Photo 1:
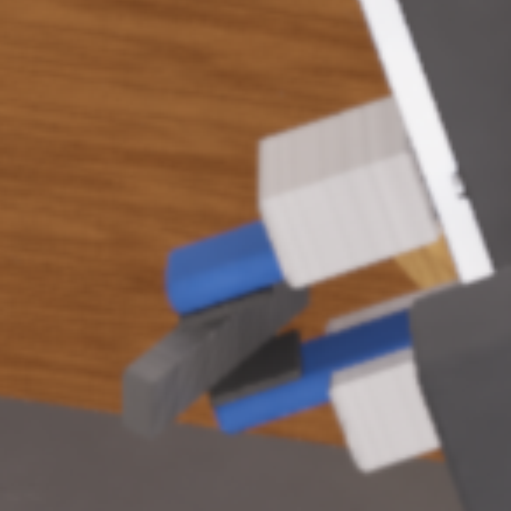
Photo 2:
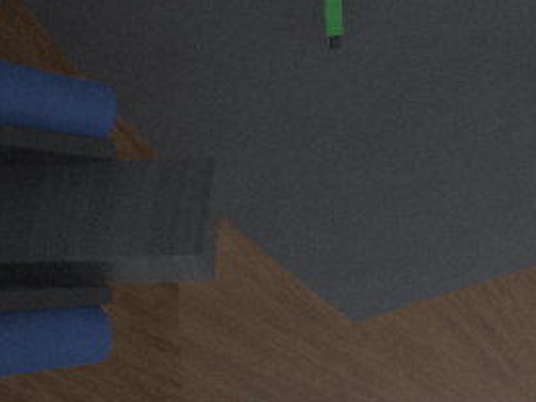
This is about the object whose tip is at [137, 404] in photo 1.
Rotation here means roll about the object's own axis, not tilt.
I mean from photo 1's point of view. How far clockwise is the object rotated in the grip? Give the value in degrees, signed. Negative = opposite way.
28
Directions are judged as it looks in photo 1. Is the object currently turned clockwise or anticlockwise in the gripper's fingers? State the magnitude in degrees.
28° clockwise
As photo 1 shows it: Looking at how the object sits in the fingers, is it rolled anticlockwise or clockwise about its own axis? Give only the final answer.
Clockwise
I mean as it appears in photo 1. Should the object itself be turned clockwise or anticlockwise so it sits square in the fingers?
Anticlockwise
